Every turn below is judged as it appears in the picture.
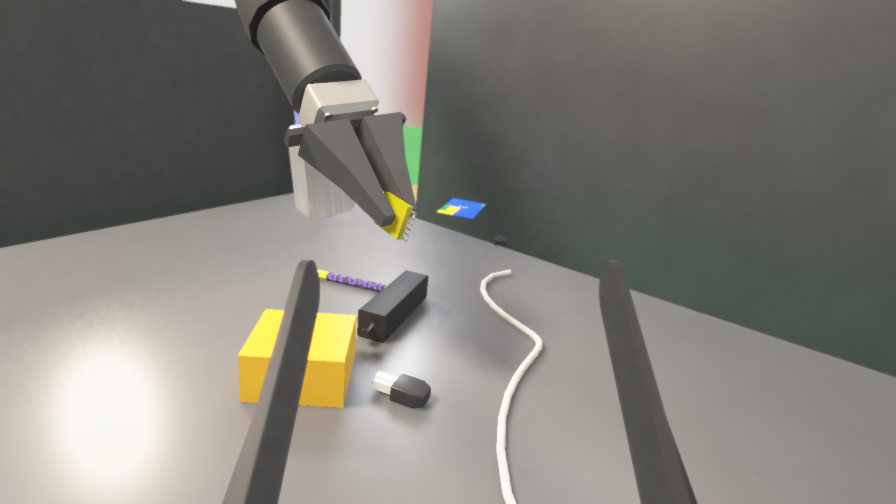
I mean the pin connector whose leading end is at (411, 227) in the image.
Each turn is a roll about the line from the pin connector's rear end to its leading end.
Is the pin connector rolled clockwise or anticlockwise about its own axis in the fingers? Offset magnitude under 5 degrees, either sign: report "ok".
clockwise

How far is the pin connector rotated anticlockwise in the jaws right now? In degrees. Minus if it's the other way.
-21
